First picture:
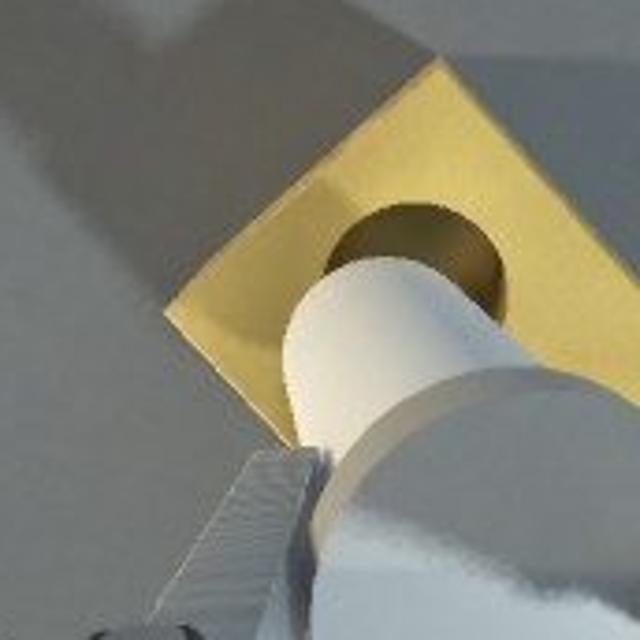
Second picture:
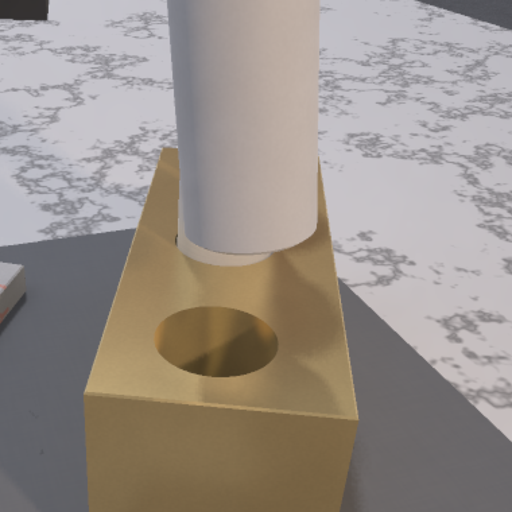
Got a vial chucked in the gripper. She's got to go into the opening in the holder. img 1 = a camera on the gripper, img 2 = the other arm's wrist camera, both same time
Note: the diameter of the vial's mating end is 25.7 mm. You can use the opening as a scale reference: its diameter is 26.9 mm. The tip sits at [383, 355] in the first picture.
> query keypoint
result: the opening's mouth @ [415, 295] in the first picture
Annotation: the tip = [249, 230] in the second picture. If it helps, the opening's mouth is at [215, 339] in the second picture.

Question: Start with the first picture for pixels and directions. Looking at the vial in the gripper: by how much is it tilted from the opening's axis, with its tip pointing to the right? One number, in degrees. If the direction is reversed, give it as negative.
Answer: -7
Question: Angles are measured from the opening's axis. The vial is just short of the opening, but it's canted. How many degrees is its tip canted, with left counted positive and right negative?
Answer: +7°
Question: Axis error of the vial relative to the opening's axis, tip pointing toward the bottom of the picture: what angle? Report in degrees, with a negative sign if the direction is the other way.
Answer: 2
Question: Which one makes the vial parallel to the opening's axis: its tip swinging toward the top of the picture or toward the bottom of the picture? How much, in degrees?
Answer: 2° up
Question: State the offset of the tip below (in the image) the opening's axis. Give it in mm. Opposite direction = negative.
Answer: 3.5
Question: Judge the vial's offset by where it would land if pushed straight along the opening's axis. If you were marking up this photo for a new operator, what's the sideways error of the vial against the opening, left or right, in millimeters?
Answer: Left, 3.8 mm
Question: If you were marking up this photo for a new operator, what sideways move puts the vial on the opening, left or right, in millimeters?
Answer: Right, 3.8 mm
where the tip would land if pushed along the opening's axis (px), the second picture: [239, 341]
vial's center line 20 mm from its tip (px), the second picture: [246, 130]
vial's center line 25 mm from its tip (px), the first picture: [404, 391]
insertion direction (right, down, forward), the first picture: [-0.07, -0.11, 0.99]
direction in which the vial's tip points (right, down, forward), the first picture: [-0.20, -0.08, 0.98]
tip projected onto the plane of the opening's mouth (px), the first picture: [388, 319]
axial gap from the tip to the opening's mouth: 26.5 mm
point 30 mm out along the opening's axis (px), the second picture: [224, 213]
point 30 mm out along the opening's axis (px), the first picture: [412, 333]
